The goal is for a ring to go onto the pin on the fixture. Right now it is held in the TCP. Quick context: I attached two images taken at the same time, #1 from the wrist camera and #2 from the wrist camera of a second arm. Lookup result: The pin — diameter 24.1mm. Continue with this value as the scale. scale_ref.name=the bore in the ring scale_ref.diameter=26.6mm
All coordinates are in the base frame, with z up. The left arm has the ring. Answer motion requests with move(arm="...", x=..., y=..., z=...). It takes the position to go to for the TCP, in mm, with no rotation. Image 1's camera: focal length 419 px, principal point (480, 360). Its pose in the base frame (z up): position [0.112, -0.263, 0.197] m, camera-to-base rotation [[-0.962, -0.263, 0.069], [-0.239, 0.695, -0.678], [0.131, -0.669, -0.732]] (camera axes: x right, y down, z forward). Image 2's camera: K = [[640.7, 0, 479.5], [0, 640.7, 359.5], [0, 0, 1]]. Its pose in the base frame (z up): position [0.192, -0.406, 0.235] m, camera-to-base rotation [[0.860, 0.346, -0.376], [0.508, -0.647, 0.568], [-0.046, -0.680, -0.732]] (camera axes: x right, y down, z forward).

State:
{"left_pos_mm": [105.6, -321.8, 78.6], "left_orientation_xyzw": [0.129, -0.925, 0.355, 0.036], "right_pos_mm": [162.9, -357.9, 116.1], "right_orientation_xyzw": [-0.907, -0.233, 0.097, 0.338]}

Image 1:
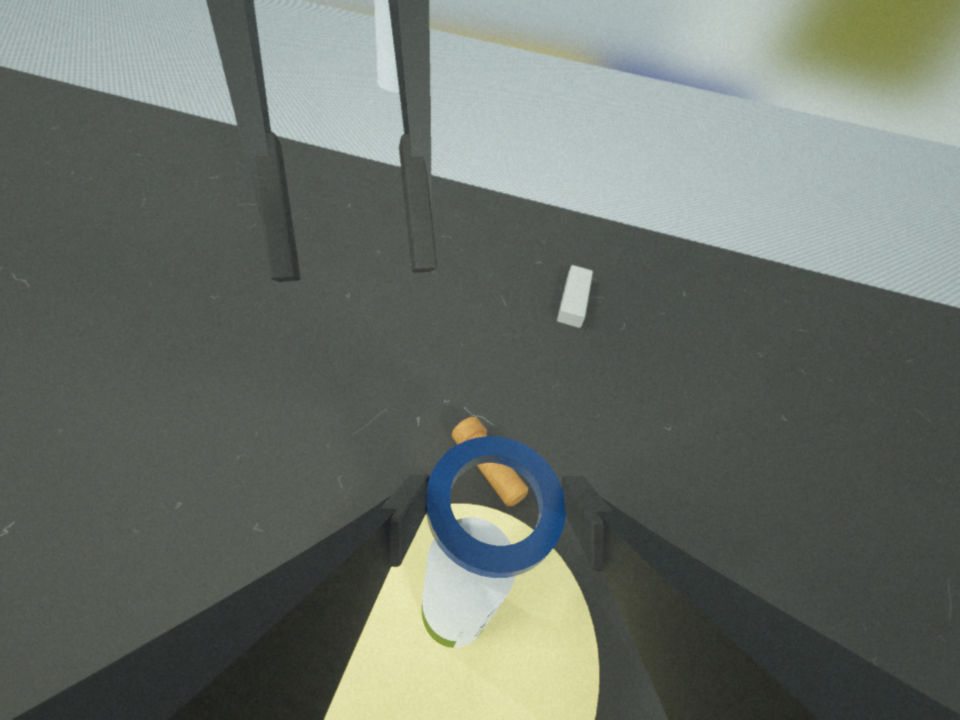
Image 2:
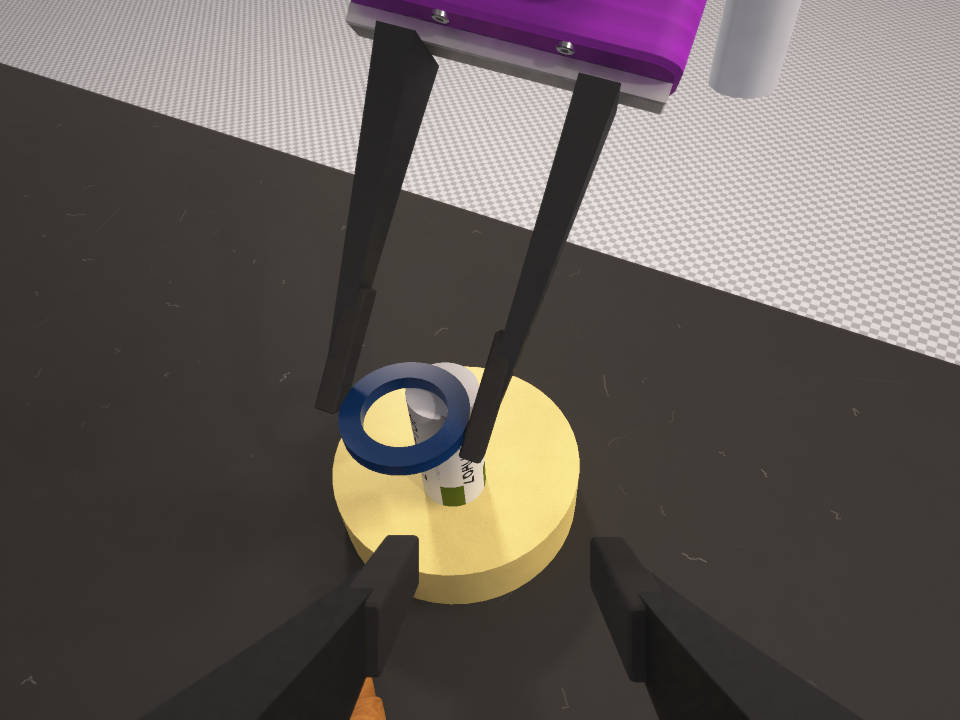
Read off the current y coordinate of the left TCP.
-321.8 mm
